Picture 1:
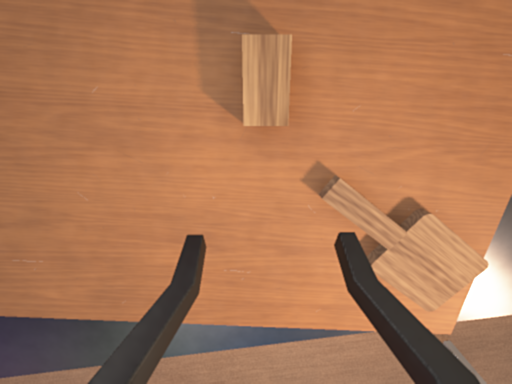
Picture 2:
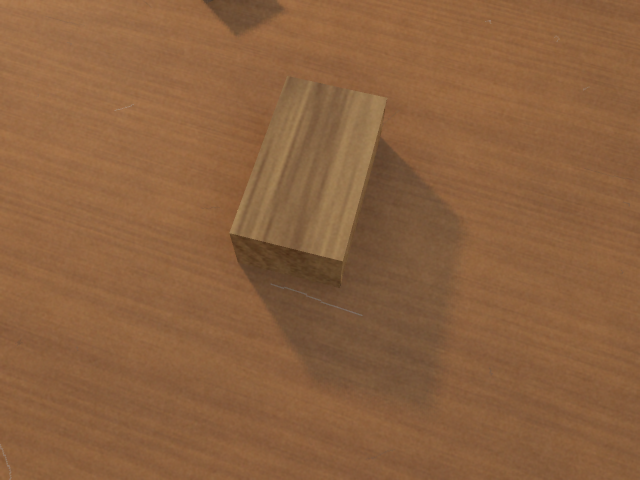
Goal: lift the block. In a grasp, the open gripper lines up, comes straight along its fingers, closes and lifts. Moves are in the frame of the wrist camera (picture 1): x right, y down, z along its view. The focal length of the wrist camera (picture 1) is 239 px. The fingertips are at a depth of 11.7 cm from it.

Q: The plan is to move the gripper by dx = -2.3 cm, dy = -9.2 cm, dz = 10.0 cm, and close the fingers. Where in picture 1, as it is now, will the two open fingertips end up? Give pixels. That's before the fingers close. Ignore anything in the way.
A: (203, 117) and (273, 116)

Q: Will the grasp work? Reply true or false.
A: false
